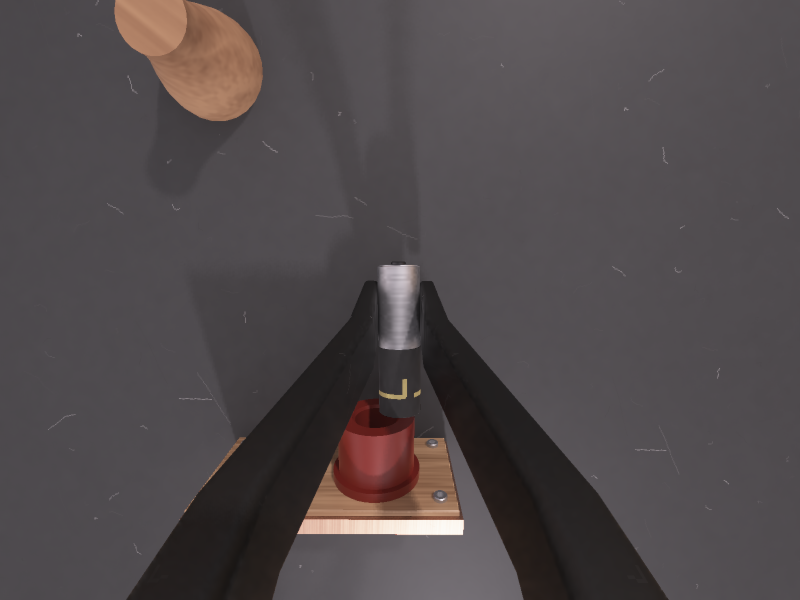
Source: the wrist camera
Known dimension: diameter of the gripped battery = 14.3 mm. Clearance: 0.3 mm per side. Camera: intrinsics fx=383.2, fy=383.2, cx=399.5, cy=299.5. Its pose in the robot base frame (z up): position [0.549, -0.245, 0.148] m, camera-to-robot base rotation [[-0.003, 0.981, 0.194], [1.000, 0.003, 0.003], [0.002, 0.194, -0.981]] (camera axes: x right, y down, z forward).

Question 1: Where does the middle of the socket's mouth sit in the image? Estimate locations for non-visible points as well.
[376, 415]
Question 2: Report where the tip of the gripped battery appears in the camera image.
[400, 411]
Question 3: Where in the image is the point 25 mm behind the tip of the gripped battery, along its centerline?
[399, 339]
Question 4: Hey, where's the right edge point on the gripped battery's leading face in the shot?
[420, 410]
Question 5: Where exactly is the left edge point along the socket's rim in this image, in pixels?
[354, 415]
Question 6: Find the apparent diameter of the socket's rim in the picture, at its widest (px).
43
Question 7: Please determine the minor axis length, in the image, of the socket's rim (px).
21
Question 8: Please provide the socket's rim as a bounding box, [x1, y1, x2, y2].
[354, 405, 397, 426]
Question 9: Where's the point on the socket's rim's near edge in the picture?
[375, 426]
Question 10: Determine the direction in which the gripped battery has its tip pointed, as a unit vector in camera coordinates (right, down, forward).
[0.01, 1.00, 0.08]
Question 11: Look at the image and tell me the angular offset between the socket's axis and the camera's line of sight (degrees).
62
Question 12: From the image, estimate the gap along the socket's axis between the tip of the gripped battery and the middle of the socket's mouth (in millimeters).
2.3
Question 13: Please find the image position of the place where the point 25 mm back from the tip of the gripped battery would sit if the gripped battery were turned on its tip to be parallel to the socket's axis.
[400, 341]
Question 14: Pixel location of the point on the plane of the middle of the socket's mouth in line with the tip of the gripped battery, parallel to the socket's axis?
[400, 417]
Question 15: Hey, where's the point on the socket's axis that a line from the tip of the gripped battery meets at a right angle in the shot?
[376, 409]
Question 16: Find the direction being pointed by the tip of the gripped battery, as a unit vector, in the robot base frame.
[0.99, 0.01, 0.12]
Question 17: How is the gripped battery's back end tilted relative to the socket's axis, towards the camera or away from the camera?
away
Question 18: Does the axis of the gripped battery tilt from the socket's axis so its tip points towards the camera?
yes
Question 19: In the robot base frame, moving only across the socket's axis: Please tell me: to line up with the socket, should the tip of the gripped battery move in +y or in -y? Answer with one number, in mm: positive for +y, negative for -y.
-8.3
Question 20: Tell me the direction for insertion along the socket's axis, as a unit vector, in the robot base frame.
[1.00, 0.00, 0.00]
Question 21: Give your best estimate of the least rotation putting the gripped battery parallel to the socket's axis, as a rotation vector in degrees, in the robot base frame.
[0, 7, -1]
